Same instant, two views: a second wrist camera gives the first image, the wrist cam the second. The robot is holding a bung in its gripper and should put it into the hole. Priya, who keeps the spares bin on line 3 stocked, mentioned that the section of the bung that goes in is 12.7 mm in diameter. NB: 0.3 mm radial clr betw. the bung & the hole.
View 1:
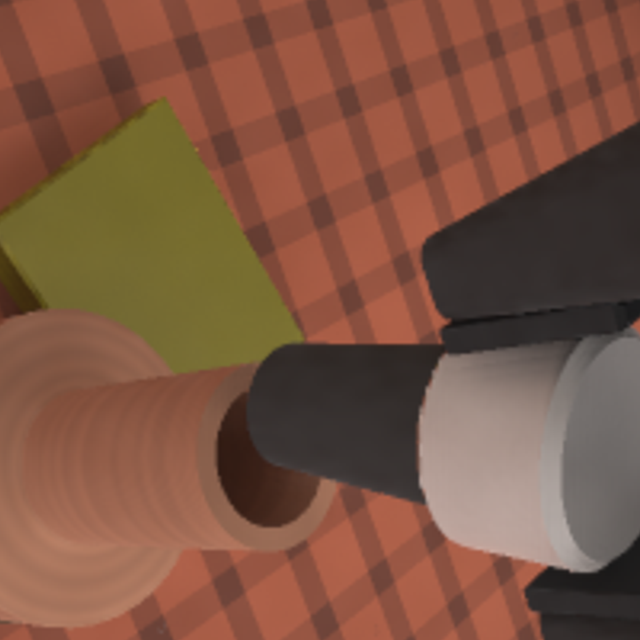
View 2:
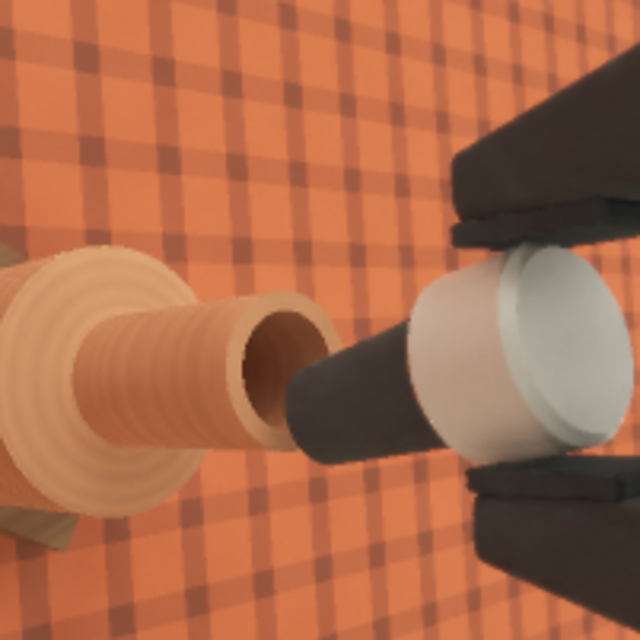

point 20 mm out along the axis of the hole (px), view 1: [437, 446]
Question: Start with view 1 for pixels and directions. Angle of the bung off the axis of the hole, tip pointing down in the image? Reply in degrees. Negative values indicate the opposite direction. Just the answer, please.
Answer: -10
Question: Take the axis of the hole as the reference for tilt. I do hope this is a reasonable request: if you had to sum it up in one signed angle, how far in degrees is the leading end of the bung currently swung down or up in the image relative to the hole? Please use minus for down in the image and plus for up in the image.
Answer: +10°
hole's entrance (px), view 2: [288, 371]
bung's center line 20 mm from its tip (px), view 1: [482, 431]
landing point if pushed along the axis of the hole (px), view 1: [253, 408]
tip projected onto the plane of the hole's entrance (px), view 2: [292, 414]
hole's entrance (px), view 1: [271, 456]
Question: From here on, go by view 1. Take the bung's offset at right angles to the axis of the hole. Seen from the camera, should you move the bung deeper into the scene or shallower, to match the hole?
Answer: Deeper
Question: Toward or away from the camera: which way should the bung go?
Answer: Away from the camera
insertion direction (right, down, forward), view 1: [-0.64, 0.04, 0.76]
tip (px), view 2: [324, 414]
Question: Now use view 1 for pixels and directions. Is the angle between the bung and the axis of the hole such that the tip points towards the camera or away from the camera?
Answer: towards
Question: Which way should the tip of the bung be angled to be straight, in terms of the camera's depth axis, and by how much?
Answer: Away from the camera, 5°
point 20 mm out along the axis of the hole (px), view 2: [433, 362]
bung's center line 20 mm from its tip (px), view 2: [472, 370]
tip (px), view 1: [289, 405]
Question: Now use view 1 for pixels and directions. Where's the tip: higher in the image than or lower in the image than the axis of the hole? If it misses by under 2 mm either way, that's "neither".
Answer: higher
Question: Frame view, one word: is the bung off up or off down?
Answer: up
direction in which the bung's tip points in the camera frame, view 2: [-0.62, 0.24, 0.75]
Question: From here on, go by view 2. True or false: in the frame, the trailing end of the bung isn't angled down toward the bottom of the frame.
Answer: True
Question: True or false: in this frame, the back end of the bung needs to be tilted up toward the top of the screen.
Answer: False
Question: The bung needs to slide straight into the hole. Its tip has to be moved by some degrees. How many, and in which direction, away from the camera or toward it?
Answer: 2 degrees, toward the camera.
